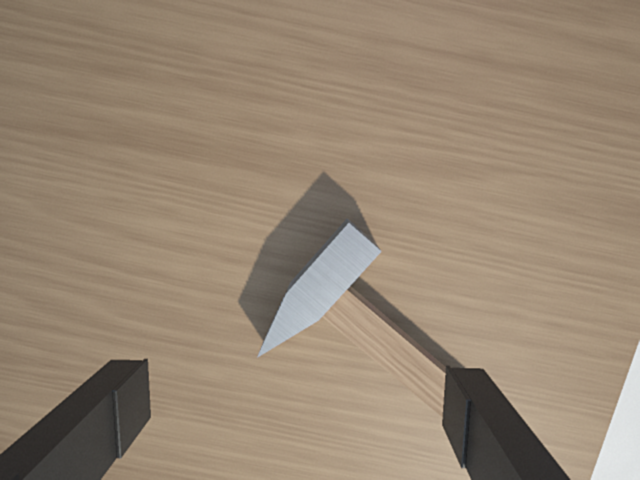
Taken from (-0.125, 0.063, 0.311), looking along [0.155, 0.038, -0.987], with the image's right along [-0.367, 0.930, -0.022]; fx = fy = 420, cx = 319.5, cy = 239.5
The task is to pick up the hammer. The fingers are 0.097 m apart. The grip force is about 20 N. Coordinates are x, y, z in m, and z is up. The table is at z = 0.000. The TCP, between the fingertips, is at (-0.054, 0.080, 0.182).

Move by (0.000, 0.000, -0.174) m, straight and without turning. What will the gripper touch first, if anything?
Nothing

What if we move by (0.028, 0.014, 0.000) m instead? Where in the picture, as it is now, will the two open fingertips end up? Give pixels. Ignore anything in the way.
(163, 471) and (447, 479)

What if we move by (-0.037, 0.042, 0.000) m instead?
(308, 333) and (613, 340)

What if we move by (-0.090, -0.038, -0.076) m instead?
(199, 114) and (405, 117)

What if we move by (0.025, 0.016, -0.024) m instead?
(194, 426) and (438, 433)

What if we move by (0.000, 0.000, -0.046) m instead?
(193, 335) and (415, 340)

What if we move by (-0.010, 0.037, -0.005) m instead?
(266, 393) and (552, 401)
